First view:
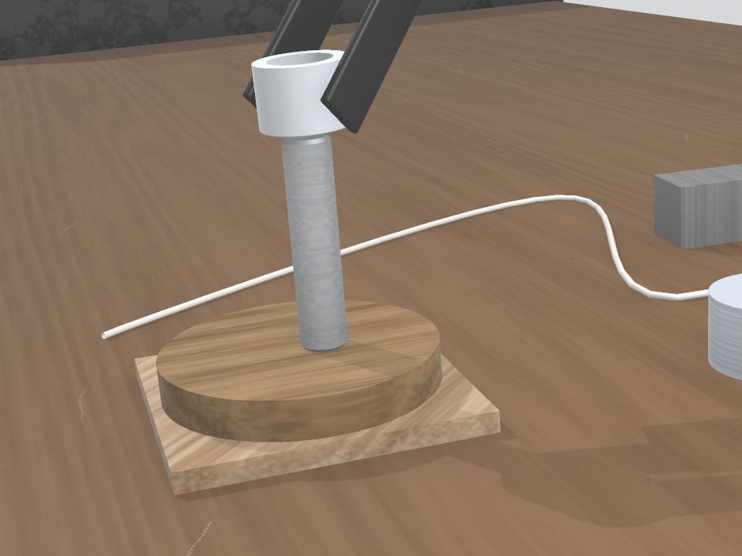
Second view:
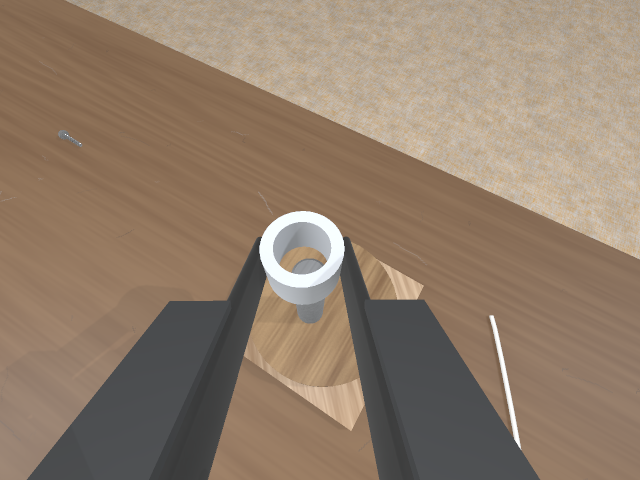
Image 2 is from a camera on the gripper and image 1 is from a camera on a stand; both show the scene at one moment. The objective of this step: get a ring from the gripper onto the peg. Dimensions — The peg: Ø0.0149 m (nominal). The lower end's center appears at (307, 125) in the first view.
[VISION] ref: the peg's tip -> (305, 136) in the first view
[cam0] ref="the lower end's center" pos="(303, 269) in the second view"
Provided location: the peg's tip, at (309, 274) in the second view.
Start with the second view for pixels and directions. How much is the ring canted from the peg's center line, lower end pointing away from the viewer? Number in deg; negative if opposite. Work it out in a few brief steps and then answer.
If it were straight, the ring would be seen about 20° from end-on
It's seen about 22° from end-on
Its upper end leans 22 - 20 = 2° away from the viewer, so its lower end points toward the viewer
So: -2

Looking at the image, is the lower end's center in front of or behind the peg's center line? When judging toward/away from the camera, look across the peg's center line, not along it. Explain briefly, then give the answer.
The second view: lower end at (303, 269), peg at (309, 274)
The first view: lower end at (307, 125), peg at (305, 136)
Let g be the gap along the axis, d the offset away from the second view's camera, and s the offset to the right in the second view
s ≈ -2.2 mm
In the second view it looks 2.1 mm out along the axis: 0.32 g + 0.95 d + 0.03 s = 2.1
In the first view it looks 3.0 mm out along the axis: 0.98 g - 0.13 d + 0.12 s = 3.0
Solving: g = 3.5 mm, d = 1.1 mm
So: Behind

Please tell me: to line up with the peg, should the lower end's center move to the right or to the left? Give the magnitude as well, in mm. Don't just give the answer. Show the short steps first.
Lower end at (303, 269), peg at (309, 274)
Gap along the axis ≈ 3.5 mm
Pushed straight on, it lands at (303, 272)
Its miss has a component of 5.5 px to the left
Scale that way ≈ 2.51 px/mm
Offset = 5.5 / 2.51 = 2.2 mm
So: 2.2 mm right
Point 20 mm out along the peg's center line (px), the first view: (299, 69)
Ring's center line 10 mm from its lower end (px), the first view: (303, 92)
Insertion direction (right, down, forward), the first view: [0.07, 0.95, 0.30]
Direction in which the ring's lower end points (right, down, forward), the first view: [0.10, 0.94, 0.33]
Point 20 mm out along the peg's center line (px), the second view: (309, 255)
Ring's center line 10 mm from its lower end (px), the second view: (303, 258)
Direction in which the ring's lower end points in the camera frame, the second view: [-0.02, 0.45, 0.89]
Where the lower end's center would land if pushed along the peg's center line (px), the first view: (308, 137)
